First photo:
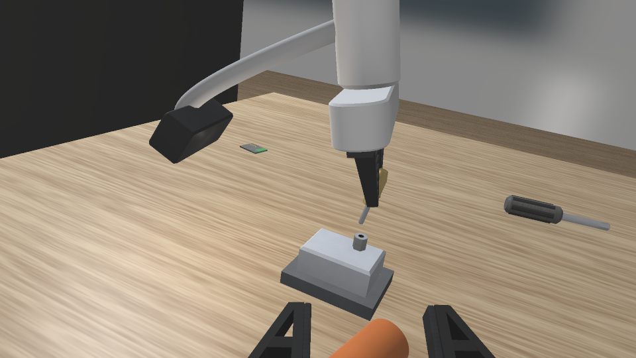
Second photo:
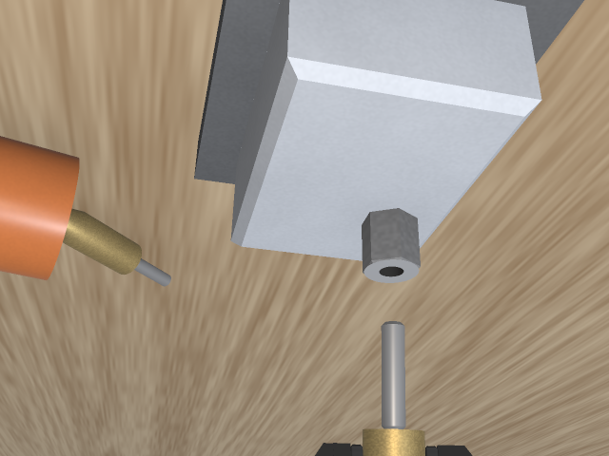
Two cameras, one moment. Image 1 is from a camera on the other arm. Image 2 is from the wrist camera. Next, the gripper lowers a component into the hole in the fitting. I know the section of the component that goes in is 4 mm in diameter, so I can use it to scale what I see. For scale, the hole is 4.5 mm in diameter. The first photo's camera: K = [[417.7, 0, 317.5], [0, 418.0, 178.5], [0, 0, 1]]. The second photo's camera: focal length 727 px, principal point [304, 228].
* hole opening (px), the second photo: [391, 271]
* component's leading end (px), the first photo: [360, 223]
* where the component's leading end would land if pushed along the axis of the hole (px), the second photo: [390, 265]
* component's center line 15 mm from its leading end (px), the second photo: [393, 411]

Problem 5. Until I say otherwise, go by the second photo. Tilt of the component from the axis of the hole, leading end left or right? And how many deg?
right, 2°

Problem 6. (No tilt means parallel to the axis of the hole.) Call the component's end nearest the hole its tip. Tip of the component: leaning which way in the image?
Right
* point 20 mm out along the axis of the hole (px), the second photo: [396, 377]

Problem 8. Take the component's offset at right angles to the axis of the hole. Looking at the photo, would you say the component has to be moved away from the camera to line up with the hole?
Yes

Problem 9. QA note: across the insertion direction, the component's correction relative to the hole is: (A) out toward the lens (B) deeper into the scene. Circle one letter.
B
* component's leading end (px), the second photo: [392, 322]
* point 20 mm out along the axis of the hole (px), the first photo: [365, 213]
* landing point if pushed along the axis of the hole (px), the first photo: [357, 235]
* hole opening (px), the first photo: [361, 236]

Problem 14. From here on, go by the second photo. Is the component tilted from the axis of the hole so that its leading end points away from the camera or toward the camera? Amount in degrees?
toward, 11°
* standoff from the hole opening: 11 mm
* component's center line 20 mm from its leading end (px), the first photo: [370, 201]
